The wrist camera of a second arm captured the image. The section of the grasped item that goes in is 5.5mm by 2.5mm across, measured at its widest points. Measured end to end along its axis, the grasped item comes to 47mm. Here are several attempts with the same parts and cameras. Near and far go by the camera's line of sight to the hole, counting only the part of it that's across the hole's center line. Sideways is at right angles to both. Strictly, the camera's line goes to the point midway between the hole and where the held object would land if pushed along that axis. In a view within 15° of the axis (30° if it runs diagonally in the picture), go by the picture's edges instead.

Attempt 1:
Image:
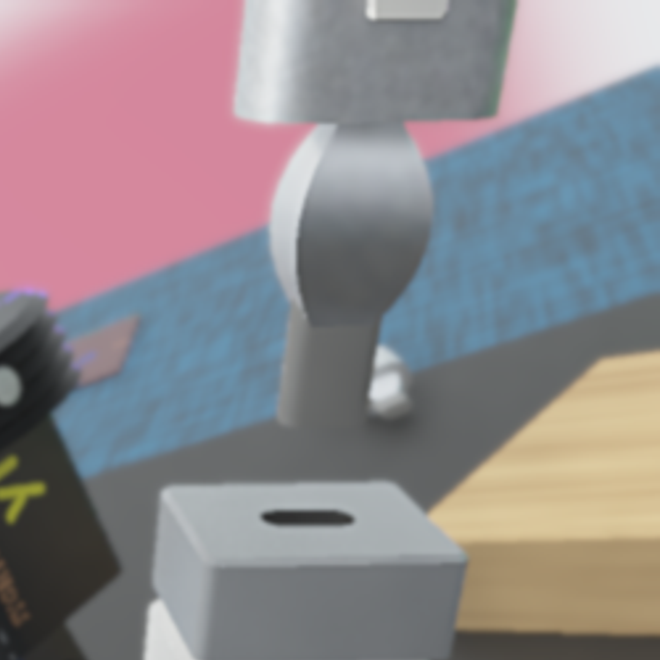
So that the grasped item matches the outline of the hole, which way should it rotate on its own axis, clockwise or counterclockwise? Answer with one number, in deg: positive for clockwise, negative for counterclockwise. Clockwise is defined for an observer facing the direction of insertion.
0.0
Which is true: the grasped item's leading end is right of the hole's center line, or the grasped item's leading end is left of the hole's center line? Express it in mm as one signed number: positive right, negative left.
0.0
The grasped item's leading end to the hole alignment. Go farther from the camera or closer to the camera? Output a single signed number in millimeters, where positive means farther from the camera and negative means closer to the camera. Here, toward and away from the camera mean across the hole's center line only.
0.0
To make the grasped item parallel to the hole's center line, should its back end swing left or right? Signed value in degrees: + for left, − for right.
0.0
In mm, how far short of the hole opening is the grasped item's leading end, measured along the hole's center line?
6.5 mm

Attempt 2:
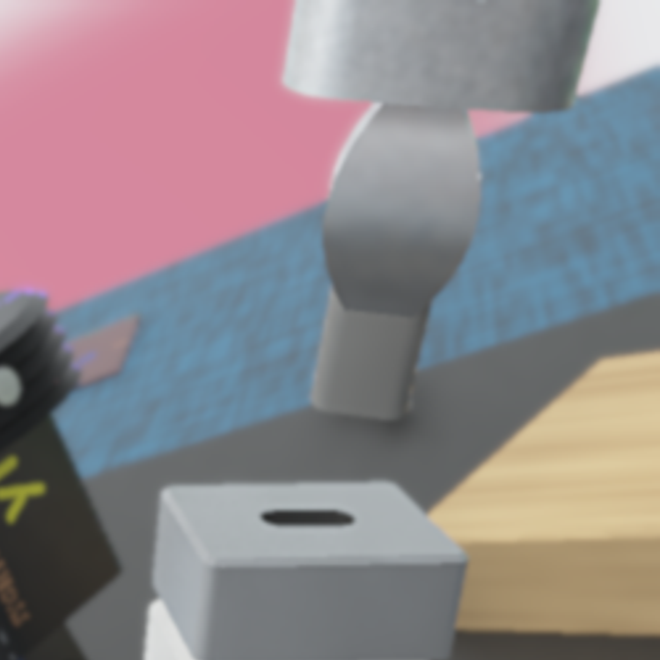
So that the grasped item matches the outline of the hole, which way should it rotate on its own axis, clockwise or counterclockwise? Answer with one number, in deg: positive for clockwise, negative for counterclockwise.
-20.5
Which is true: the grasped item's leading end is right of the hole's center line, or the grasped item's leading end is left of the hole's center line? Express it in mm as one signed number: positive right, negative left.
2.0
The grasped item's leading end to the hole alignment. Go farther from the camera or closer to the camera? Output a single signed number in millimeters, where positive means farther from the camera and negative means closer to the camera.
3.2
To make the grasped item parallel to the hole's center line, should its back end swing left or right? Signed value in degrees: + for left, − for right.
2.9
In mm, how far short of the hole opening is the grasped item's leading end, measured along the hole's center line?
8.5 mm

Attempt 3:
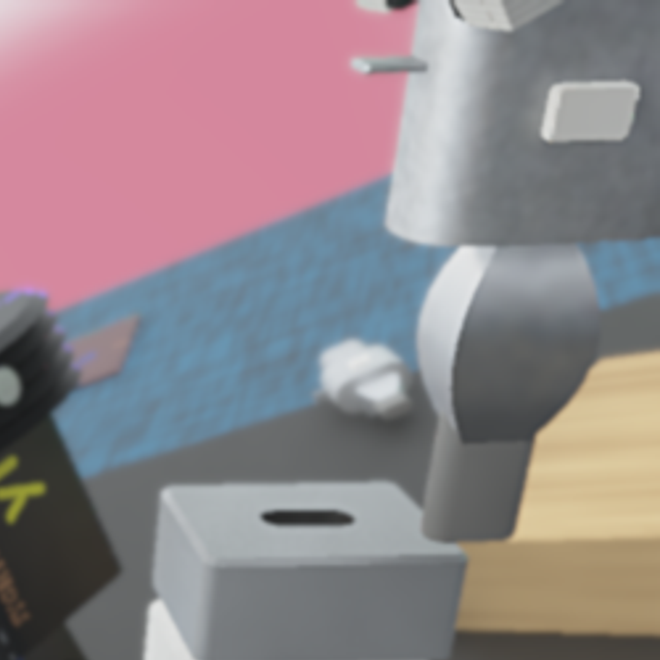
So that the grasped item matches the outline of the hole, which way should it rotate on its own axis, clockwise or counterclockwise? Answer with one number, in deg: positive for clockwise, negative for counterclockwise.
0.1
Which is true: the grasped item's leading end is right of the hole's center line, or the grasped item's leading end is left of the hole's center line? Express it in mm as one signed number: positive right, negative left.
9.3
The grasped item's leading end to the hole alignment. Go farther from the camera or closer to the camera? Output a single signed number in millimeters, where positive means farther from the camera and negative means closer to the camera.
4.1
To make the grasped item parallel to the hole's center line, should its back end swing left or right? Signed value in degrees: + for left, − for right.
0.0
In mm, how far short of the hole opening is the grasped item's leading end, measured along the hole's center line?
1.8 mm

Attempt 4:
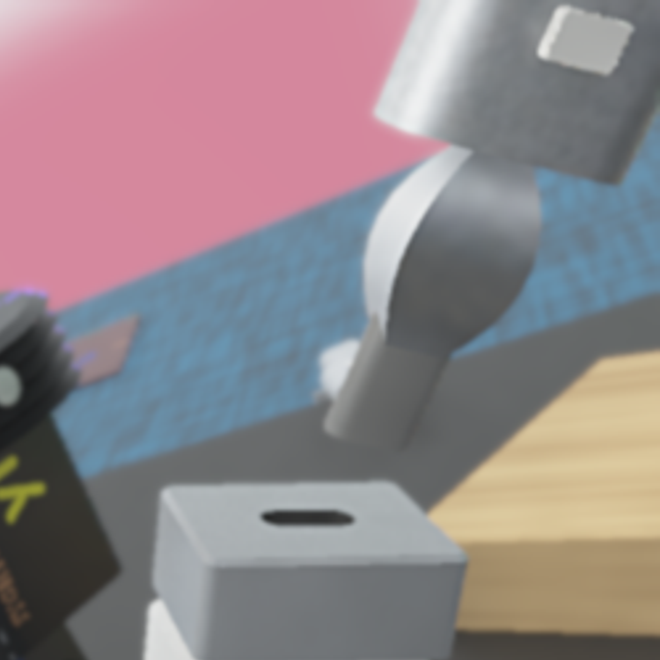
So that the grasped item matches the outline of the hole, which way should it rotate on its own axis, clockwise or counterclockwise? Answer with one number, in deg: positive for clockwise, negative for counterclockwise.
0.0
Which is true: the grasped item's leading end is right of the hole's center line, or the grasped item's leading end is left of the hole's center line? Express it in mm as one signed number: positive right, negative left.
2.7
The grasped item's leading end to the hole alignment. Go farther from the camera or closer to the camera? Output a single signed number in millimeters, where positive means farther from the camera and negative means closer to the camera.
-1.2
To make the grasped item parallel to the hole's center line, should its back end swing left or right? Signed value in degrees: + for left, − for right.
14.7
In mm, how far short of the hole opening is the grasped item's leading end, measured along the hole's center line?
5.2 mm

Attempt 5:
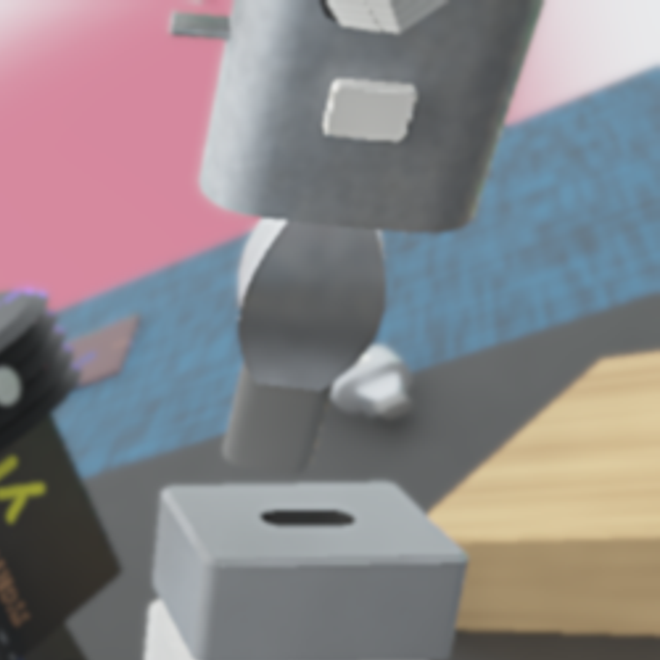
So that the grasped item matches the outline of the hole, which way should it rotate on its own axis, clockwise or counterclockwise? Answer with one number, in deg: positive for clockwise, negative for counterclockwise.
-13.3
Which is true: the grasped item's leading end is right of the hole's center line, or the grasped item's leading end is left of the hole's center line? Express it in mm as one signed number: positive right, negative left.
-3.0
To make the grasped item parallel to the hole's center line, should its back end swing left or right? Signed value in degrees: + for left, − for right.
6.1
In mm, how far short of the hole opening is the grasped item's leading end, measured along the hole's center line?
4.0 mm

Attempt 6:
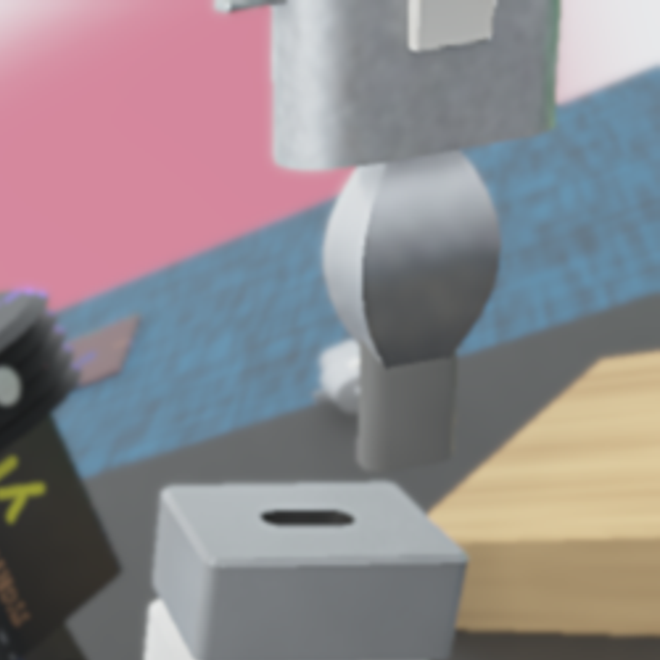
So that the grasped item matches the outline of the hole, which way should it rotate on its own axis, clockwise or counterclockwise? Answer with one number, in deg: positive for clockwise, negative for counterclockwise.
4.2
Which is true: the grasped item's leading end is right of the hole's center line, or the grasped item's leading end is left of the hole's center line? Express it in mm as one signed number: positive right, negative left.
5.2
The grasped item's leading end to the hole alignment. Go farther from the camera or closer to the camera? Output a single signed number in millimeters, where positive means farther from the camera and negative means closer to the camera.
4.0
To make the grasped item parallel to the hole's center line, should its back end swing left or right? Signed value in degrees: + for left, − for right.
-7.4
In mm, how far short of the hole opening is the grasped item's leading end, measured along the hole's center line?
5.9 mm
